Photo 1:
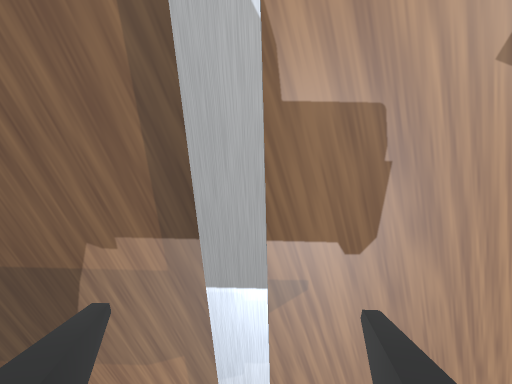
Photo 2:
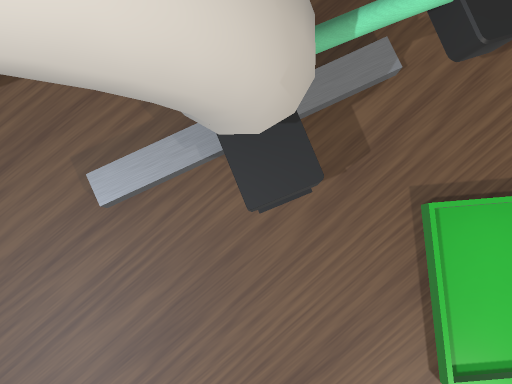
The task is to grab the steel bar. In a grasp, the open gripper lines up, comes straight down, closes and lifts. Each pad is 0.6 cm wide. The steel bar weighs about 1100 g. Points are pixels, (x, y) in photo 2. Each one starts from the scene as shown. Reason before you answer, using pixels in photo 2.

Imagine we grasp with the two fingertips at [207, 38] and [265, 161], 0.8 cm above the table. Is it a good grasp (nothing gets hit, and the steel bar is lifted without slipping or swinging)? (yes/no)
Way in: clear.
The fingers overlap it by 1.3 cm from their tips.
Width at the pads: 2.6 cm
Once gripped, the pads press on it head-on.
Weight: about 1100 g
Center of mass: [245, 123], 0.1 cm horizontally from the middle of where it's gripped
The pads can hold that.
Answer: yes

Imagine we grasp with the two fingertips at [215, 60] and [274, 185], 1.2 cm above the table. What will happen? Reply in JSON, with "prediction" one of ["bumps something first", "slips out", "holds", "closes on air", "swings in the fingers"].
Way in: clear.
The fingers overlap it by 0.9 cm from their tips.
Width at the pads: 2.6 cm
Once gripped, the pads press on it head-on.
Weight: about 1100 g
Center of mass: [245, 123], 0.1 cm horizontally from the middle of where it's gripped
The pads can hold that.
Answer: {"prediction": "holds"}
